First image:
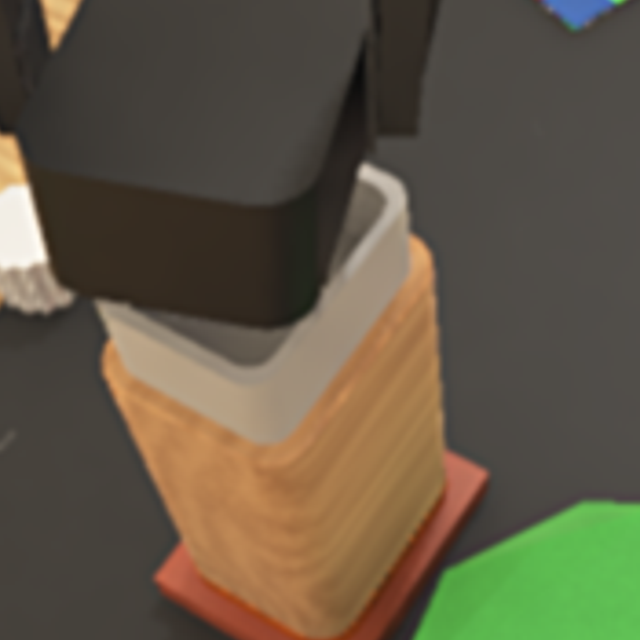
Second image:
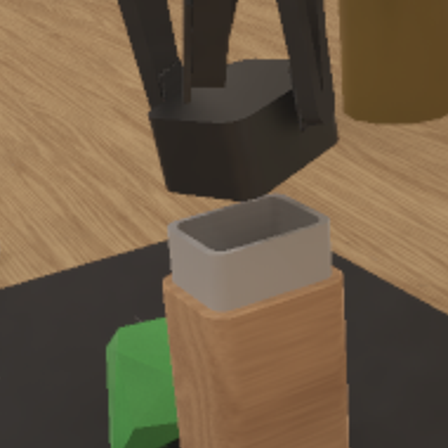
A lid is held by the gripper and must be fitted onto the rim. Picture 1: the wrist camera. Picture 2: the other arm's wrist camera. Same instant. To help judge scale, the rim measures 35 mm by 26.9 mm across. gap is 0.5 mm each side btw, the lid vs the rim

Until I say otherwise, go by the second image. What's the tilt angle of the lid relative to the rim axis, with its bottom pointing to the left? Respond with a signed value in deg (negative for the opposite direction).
-7
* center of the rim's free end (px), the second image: [247, 222]
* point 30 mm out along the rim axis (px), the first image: [208, 75]
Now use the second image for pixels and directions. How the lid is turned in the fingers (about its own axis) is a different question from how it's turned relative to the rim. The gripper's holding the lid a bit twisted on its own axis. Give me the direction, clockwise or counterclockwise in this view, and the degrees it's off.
Clockwise, 13°
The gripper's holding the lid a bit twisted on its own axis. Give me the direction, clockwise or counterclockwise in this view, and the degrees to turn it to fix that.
Counterclockwise, 13°
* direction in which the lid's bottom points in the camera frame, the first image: [-0.01, 0.57, 0.82]
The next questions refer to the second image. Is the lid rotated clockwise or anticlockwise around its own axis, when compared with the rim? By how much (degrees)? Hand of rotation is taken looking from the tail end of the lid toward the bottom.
21 degrees anticlockwise
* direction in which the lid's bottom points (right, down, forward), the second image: [0.23, 0.85, 0.47]
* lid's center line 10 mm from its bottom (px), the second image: [245, 125]
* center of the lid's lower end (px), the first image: [218, 186]
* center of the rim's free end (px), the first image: [251, 244]
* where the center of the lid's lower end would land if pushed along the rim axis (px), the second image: [257, 219]
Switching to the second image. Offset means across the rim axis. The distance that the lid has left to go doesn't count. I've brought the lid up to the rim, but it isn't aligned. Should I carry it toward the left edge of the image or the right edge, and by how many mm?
The left edge, 2.5 mm
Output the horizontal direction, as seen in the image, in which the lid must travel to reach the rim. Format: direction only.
left
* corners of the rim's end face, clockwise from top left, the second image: [161, 224], [278, 191], [336, 220], [212, 258]
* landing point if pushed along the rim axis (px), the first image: [238, 261]
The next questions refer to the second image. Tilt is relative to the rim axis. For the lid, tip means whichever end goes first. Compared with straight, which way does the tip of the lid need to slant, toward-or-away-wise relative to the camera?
Toward the camera
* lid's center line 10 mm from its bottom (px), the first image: [212, 121]
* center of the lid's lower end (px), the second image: [253, 163]
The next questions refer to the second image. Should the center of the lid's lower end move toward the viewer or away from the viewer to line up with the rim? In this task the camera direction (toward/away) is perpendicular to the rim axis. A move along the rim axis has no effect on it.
toward
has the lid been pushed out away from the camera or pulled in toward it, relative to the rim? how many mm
pushed out away from the camera, 1.5 mm
